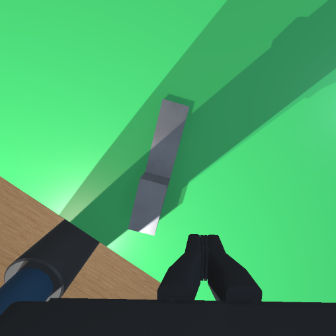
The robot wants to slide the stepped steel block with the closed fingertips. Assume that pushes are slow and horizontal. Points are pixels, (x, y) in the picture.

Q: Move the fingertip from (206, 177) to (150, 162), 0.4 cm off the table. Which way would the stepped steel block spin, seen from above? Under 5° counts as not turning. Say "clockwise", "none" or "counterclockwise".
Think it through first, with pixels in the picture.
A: In the picture, it goes mostly left.
The center of mass is at (154, 185).
The push's line passes above the center of mass.
Pushing left, above the center of mass, turns it counterclockwise.
Answer: counterclockwise
